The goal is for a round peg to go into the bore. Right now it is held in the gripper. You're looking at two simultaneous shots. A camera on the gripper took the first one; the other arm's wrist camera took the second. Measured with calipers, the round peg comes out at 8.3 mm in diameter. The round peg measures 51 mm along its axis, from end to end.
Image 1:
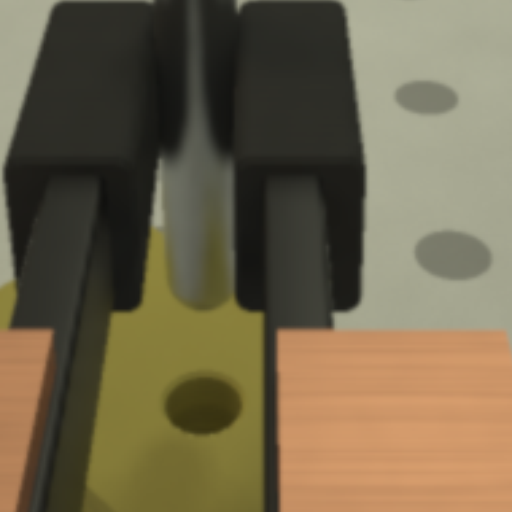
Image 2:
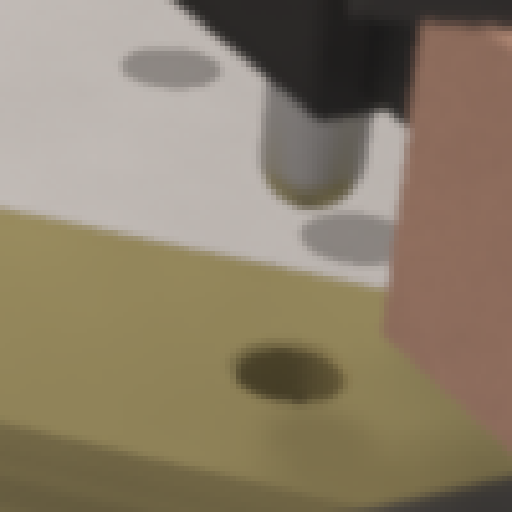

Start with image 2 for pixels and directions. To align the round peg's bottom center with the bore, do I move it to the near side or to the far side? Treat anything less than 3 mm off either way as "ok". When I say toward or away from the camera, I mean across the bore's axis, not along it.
ok
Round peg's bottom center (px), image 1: (204, 301)
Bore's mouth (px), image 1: (203, 402)
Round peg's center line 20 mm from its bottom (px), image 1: (199, 151)
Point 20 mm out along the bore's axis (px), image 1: (198, 264)
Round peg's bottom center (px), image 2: (307, 203)
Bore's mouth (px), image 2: (290, 371)
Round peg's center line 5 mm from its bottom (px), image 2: (314, 143)
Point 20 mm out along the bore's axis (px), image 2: (315, 138)
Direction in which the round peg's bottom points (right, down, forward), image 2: [-0.05, 0.80, 0.60]
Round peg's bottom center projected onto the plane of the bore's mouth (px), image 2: (290, 365)
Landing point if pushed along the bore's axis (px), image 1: (207, 397)
